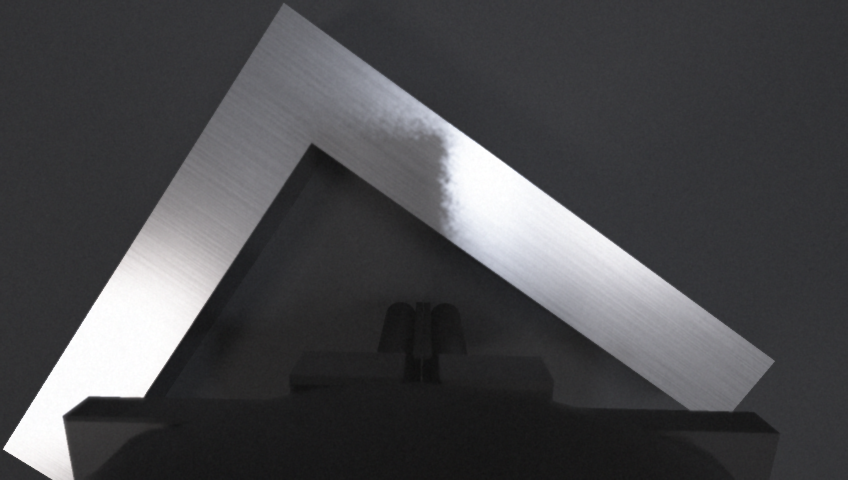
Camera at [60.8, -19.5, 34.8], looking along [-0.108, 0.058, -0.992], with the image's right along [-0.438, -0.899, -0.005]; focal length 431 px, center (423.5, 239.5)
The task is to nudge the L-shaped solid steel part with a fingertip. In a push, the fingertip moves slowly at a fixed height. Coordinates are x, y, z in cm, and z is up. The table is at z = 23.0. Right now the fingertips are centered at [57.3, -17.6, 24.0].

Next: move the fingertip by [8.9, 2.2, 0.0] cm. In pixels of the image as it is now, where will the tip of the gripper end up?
[180, 56]

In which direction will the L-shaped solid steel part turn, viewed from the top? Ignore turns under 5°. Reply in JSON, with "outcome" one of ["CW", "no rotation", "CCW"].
{"outcome": "no rotation"}

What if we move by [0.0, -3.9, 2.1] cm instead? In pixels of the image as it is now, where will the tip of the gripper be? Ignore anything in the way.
[593, 294]

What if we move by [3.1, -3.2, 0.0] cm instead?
[483, 176]
